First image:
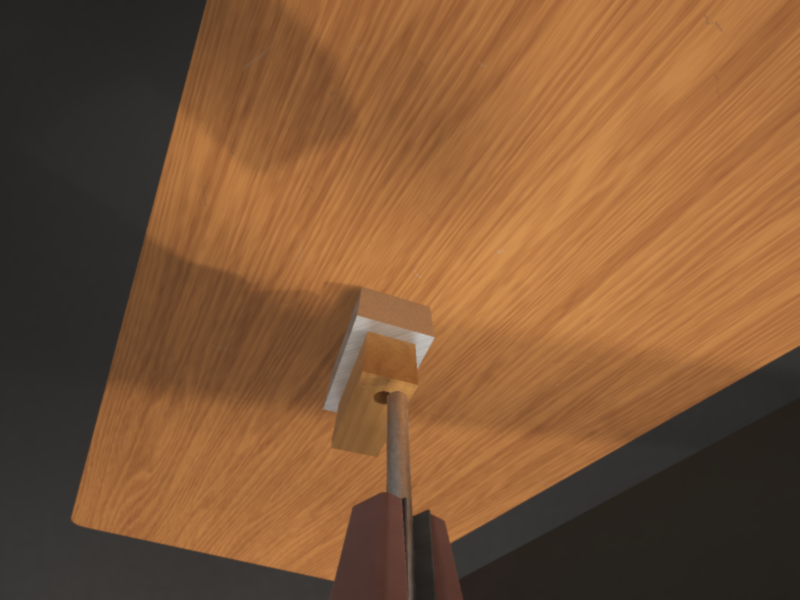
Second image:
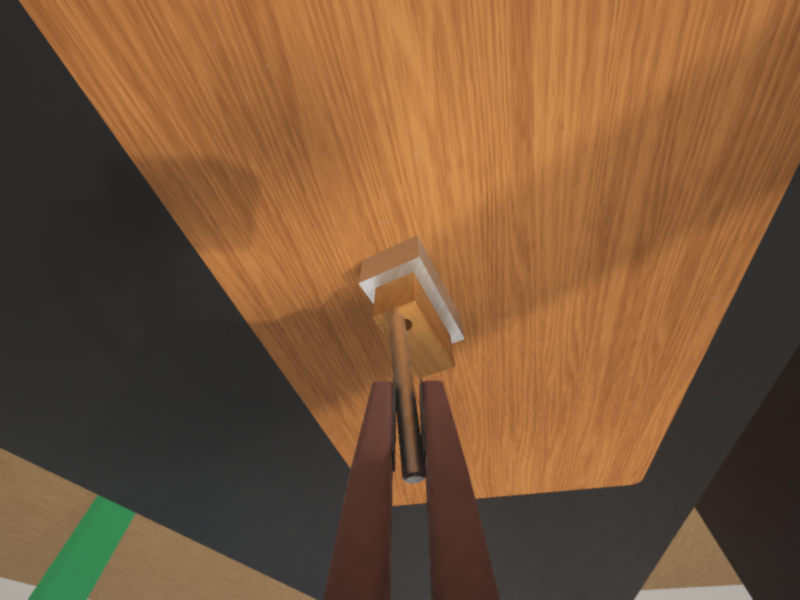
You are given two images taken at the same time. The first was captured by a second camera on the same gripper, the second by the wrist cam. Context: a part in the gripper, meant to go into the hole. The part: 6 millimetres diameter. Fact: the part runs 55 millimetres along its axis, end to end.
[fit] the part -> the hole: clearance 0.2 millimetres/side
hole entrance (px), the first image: (383, 398)
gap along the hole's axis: 5.8 mm
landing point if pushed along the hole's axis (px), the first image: (397, 380)
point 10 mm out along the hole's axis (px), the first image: (382, 425)
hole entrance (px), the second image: (404, 325)
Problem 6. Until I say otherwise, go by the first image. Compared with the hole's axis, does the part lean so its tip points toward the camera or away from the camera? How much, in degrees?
7 degrees toward
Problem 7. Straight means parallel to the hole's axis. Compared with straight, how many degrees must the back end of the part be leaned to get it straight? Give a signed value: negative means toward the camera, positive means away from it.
-7°
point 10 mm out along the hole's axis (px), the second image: (404, 343)
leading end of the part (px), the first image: (397, 395)
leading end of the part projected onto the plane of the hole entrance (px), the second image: (396, 307)
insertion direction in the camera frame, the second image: [0.01, -0.62, 0.79]
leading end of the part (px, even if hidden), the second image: (396, 318)
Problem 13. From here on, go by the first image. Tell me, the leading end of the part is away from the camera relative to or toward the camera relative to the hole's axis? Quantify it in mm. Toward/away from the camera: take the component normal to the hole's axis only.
8.5 mm toward
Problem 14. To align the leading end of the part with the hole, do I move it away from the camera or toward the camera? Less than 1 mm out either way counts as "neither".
away
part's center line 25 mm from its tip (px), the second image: (402, 375)
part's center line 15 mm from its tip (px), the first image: (397, 445)
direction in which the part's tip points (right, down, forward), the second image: [-0.09, -0.67, 0.74]
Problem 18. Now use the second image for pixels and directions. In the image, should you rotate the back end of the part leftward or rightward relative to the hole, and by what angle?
Leftward, 5°
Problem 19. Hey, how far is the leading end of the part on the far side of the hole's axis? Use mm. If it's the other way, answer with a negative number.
-8.9
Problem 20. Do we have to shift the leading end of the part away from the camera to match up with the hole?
yes
